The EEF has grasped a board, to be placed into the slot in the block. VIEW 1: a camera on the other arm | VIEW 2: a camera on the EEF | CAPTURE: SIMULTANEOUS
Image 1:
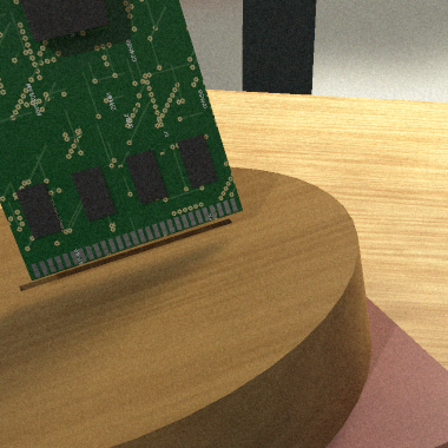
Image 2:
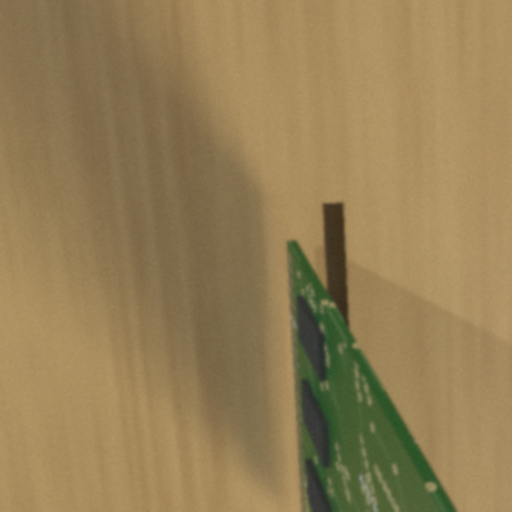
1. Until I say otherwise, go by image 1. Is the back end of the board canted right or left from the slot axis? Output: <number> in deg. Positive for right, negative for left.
-2
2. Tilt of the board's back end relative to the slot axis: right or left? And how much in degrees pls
Left, 2°
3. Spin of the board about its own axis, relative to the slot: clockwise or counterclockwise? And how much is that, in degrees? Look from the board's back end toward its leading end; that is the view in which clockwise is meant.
0°
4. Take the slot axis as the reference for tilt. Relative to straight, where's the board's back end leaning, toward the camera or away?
It's leaning away from the camera.
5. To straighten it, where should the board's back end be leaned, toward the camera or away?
It should be leaned toward the camera.
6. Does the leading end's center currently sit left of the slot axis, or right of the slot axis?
Right
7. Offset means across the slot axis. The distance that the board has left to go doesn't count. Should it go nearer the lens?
No
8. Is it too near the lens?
Yes
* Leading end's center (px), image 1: (140, 244)
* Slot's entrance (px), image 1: (129, 253)
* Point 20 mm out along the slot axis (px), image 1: (107, 185)
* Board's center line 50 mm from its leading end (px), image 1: (72, 50)
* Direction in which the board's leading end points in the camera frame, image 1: [0.27, 0.92, 0.29]
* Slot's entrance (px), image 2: (340, 368)
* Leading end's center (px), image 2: (299, 402)
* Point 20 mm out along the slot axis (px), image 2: (341, 443)
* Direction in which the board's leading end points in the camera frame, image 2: [-0.29, -0.26, 0.92]
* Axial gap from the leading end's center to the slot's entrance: 4.6 mm
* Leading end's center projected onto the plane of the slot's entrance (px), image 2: (300, 386)
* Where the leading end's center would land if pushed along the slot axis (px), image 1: (145, 259)
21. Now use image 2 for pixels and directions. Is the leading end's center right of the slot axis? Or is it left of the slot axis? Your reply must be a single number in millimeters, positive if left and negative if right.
6.6
